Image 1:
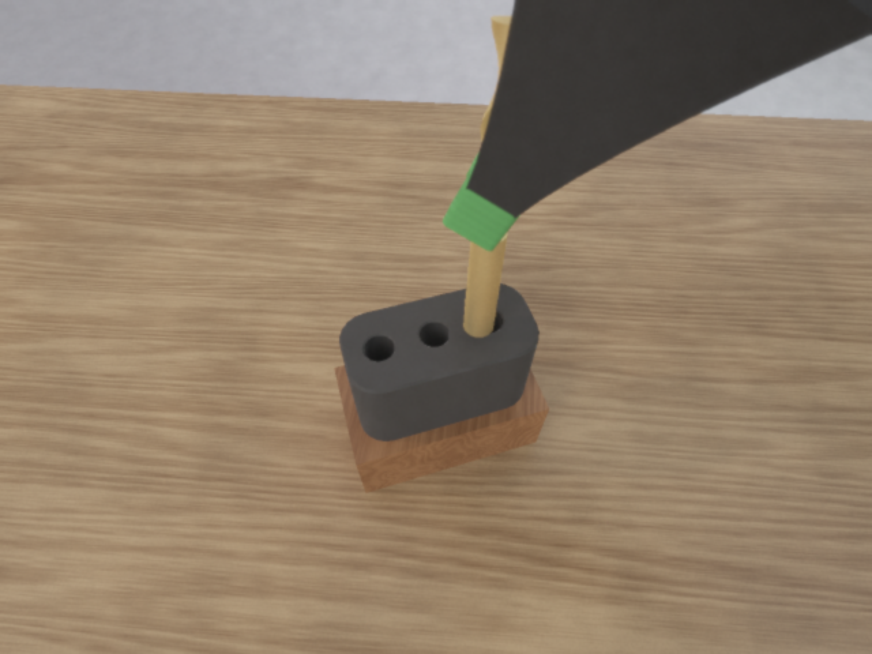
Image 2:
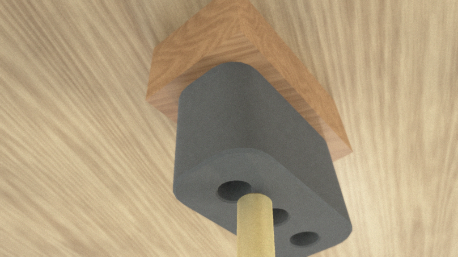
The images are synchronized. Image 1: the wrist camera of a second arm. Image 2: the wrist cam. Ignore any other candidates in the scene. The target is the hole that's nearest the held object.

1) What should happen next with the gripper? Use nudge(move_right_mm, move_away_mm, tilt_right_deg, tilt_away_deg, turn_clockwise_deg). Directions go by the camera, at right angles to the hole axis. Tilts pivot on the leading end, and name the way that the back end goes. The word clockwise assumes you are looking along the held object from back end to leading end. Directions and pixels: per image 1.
nudge(2.8, 4.7, 0, -4, 0)
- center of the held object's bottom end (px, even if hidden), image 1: [478, 327]
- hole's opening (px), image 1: [488, 319]
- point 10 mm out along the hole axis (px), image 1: [490, 300]
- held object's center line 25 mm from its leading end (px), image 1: [484, 270]
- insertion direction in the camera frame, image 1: [0.00, 0.57, 0.82]
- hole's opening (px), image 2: [235, 192]
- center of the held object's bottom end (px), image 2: [254, 200]
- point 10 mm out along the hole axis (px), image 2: [237, 224]
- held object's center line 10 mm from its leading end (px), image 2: [255, 233]
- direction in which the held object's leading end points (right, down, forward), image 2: [0.03, -0.72, 0.69]
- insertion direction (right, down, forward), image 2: [-0.05, -0.71, 0.71]
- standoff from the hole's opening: 1.8 mm
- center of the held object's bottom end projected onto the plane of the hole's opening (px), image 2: [254, 195]
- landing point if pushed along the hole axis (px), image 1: [477, 330]
